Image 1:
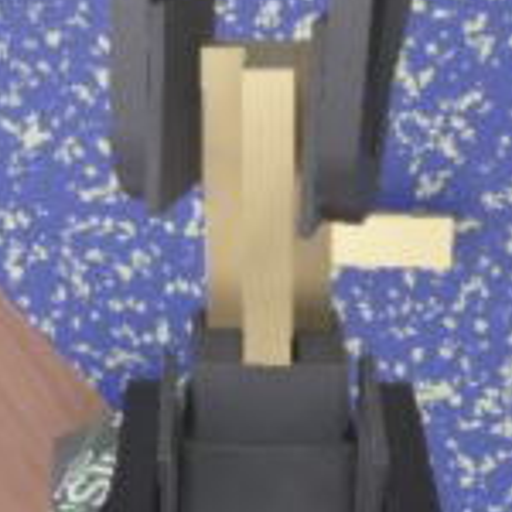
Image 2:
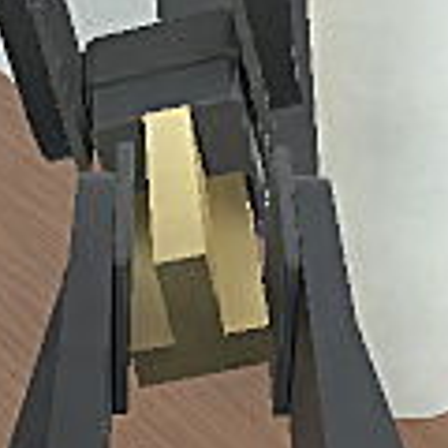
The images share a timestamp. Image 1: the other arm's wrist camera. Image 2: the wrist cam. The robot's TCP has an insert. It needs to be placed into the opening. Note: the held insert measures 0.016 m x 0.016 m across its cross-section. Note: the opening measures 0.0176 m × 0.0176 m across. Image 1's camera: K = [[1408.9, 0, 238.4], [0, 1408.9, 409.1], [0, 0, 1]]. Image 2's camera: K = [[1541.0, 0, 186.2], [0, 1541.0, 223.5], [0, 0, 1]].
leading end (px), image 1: (268,337)
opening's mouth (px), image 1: (268,334)
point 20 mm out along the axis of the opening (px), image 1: (272,183)
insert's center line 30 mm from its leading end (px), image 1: (268,105)
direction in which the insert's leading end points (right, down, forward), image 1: [0.01, 0.89, 0.45]
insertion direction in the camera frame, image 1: [-0.02, 0.91, 0.42]
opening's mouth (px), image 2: (181,176)
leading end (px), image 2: (178,163)
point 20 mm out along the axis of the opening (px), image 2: (187,261)
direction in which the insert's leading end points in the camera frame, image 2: [-0.05, -0.51, 0.86]
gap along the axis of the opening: 0 mm
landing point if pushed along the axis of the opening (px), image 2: (178,161)
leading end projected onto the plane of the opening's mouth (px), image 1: (267,341)
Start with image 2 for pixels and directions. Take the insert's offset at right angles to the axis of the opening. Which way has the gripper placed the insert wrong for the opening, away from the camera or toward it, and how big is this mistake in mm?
Toward the camera, 2 mm.
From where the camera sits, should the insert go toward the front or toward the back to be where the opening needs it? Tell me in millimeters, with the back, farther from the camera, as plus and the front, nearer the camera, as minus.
+2 mm
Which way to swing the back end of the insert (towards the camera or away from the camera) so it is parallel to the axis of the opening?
away
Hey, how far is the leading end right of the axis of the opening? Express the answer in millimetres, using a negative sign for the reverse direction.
0
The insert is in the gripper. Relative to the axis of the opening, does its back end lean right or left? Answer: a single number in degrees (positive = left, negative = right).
-1
